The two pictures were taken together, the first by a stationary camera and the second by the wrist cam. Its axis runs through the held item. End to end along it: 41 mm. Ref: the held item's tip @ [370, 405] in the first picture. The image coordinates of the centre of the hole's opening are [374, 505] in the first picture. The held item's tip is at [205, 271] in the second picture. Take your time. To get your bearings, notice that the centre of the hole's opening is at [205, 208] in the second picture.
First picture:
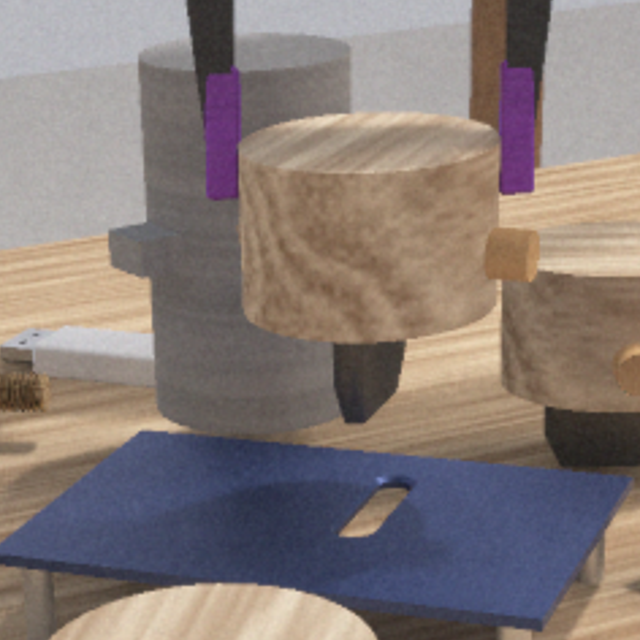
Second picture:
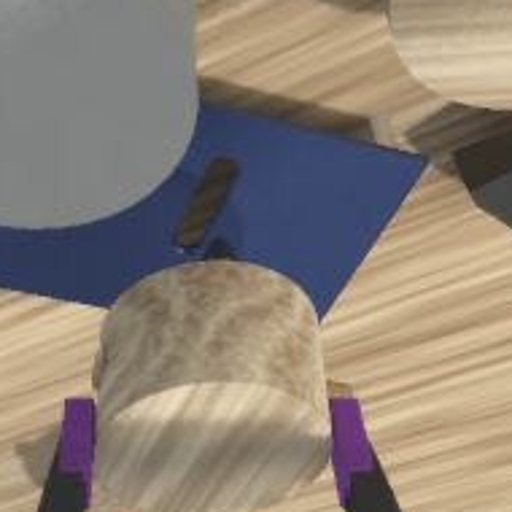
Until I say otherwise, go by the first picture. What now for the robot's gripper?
It's lined up and straight, so guide it straight in.
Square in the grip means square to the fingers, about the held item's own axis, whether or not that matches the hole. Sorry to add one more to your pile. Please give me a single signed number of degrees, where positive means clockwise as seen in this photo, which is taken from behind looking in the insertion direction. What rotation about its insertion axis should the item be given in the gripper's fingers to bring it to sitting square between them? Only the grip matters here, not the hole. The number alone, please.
-17
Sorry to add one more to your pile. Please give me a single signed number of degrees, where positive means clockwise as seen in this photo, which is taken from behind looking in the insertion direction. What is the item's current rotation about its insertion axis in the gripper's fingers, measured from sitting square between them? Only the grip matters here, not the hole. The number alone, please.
17
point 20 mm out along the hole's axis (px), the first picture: [373, 387]
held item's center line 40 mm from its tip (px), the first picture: [369, 151]
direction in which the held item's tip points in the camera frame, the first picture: [0.03, 0.88, 0.48]
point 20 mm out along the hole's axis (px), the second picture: [208, 282]
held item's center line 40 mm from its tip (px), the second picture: [212, 449]
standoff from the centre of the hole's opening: 17 mm
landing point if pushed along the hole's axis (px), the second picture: [202, 208]
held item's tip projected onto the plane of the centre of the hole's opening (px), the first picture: [371, 505]
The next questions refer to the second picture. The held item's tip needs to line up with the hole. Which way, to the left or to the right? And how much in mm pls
0 mm
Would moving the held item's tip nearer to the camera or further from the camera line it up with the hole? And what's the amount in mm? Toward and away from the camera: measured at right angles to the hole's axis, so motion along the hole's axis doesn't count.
0 mm
